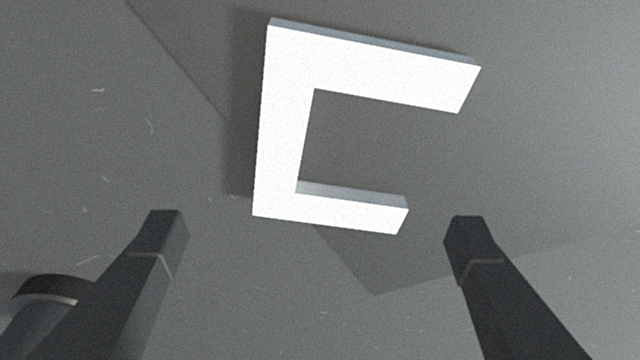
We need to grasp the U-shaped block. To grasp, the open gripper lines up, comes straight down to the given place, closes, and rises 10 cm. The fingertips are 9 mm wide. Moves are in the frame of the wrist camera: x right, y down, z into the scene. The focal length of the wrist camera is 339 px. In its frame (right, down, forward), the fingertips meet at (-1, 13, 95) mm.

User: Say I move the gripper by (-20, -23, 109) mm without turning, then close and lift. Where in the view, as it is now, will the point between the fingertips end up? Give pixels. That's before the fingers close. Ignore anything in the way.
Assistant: (285, 162)

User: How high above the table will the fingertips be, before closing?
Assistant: 7 mm

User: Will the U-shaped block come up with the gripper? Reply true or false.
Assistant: true

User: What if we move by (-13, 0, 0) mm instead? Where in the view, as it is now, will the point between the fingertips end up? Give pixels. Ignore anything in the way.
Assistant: (271, 226)

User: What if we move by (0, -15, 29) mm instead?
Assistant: (317, 174)

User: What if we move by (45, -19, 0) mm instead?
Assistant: (478, 157)

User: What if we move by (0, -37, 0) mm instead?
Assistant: (316, 93)
